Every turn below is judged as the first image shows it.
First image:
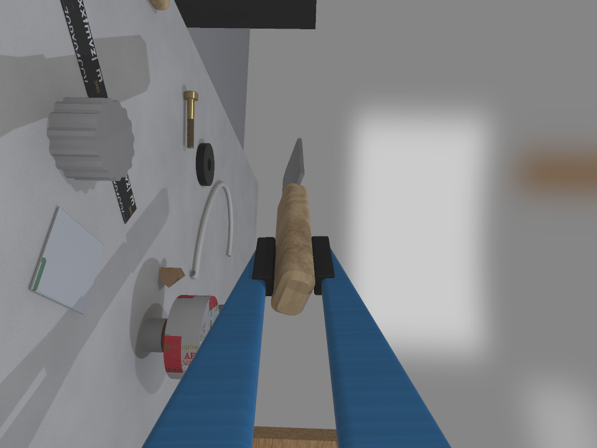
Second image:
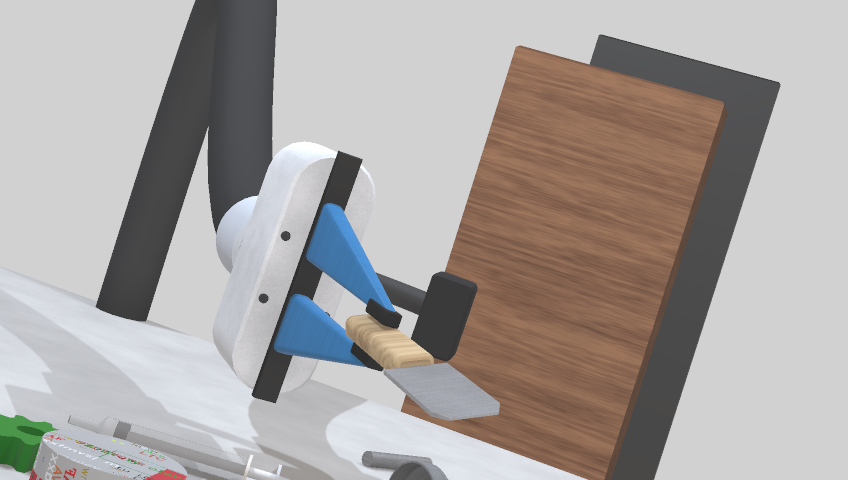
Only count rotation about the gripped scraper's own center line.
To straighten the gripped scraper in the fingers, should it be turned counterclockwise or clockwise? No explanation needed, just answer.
Counterclockwise

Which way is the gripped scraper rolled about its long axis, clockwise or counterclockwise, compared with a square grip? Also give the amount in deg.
Clockwise, 21.4 degrees
